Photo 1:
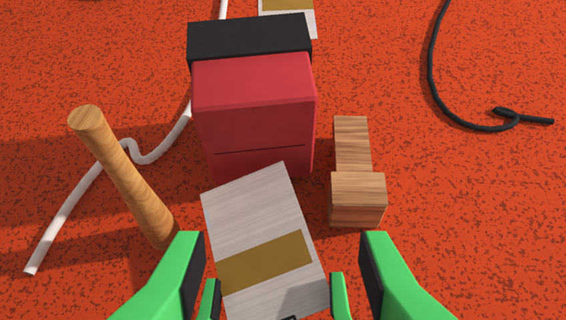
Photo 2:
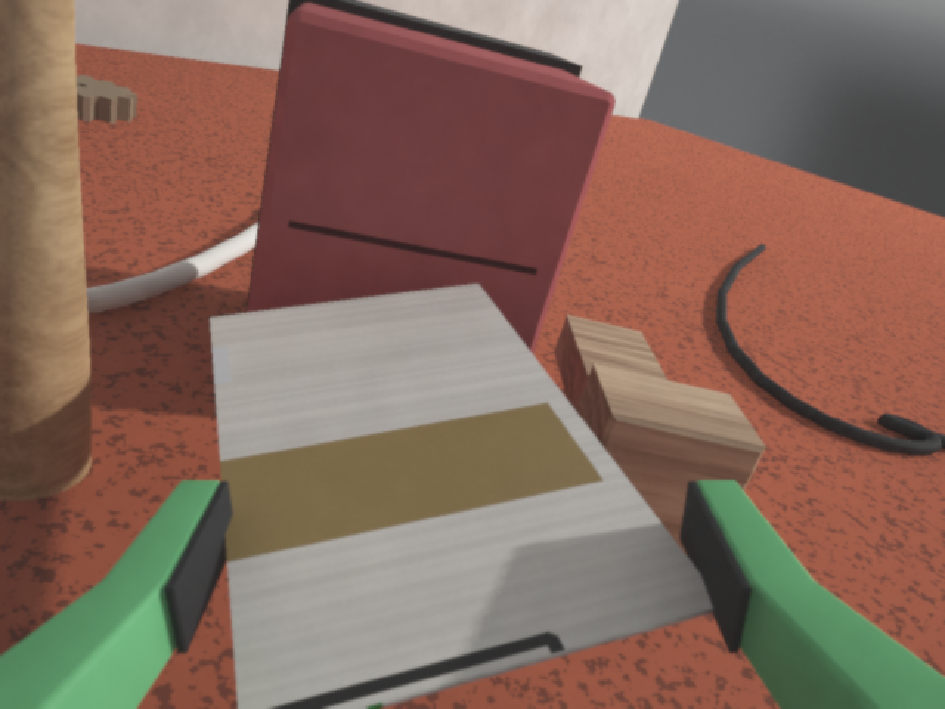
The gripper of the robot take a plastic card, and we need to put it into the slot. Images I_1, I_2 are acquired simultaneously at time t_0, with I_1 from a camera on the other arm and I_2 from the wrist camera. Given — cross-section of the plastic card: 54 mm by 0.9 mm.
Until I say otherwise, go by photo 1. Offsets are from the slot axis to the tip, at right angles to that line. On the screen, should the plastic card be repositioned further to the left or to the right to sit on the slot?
It should be repositioned further to the right.

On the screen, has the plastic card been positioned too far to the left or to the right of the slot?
It has been positioned too far to the left.

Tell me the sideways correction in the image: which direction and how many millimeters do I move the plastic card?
Right, 12.5 mm

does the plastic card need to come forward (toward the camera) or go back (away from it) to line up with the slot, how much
forward, 9.8 mm

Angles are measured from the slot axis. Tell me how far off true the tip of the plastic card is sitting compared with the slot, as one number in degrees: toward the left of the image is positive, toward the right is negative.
11°

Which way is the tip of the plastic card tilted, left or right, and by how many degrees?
Left, 11 degrees

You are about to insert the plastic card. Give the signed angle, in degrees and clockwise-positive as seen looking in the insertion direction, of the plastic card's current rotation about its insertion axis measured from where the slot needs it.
-14°

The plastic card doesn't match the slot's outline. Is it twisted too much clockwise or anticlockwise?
anticlockwise

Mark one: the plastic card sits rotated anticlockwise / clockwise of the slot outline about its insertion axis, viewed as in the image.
anticlockwise
